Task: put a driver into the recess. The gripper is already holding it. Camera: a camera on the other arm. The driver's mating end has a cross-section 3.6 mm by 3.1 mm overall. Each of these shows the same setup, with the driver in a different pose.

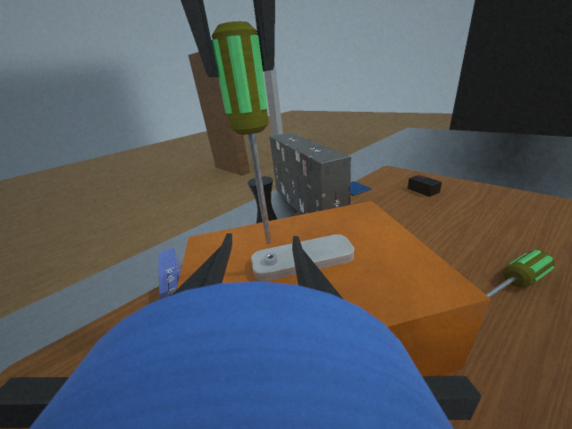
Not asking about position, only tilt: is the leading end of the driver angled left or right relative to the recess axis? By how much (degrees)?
0°

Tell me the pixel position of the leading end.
(269, 243)

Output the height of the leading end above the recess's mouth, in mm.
11.9 mm

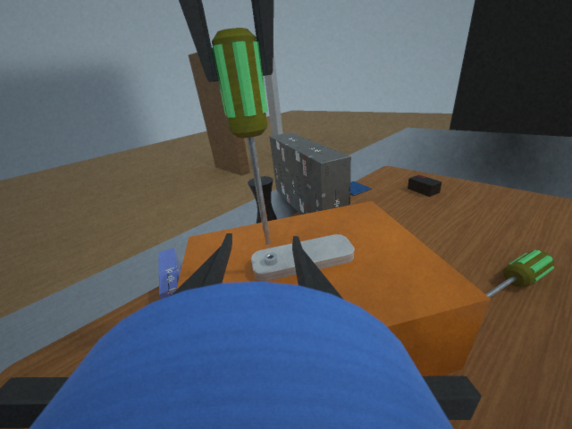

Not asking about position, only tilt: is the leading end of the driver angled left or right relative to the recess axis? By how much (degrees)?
0°

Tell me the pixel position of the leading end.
(268, 243)

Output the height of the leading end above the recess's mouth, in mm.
10.1 mm

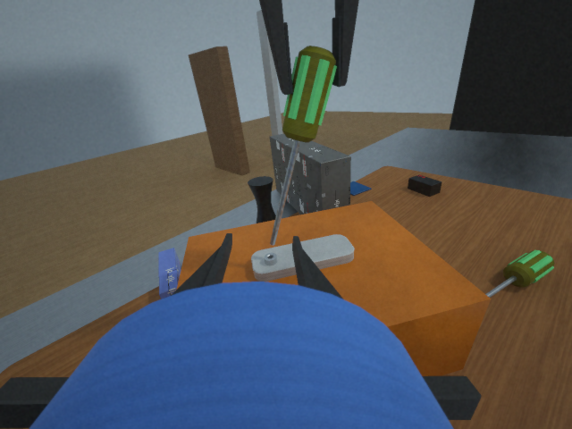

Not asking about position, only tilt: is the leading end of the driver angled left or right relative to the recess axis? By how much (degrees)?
left, 20°

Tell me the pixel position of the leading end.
(272, 244)

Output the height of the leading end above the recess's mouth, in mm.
7.0 mm

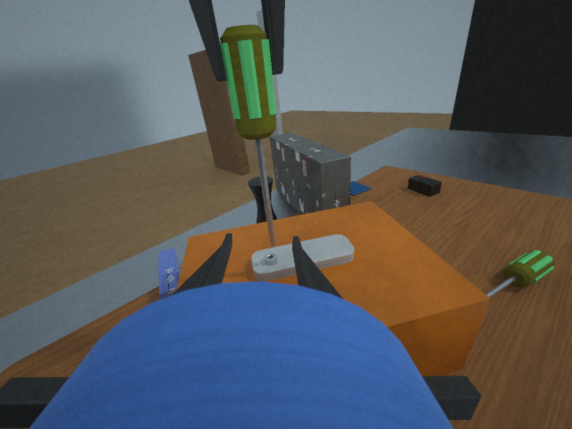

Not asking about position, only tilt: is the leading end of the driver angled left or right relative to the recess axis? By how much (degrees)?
left, 1°

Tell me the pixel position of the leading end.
(273, 245)

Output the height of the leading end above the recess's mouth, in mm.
10.0 mm

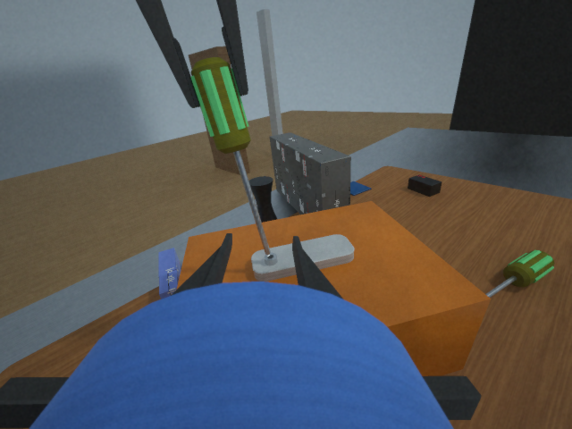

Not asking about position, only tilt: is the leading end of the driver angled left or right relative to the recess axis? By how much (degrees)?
right, 7°

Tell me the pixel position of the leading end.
(268, 253)

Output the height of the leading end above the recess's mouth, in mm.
2.6 mm
